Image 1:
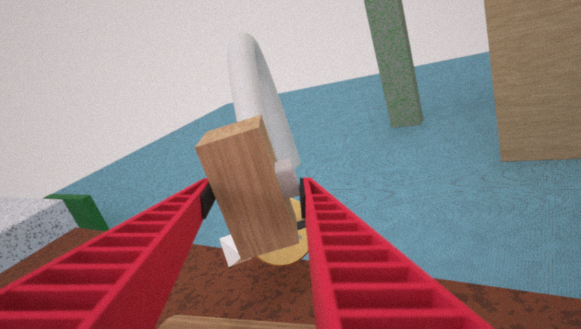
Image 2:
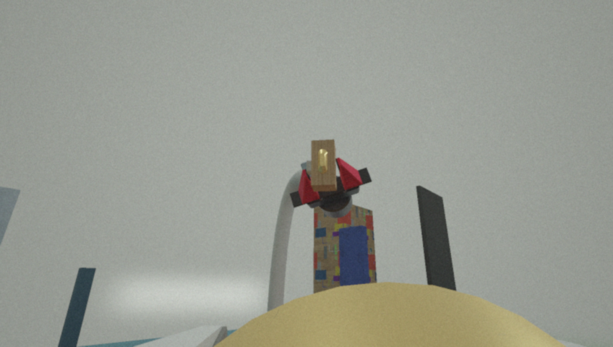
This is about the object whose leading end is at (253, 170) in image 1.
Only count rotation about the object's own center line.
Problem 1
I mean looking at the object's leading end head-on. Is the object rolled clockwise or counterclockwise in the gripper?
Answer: Clockwise
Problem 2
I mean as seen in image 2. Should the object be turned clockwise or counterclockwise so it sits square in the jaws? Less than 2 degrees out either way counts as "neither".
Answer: Counterclockwise
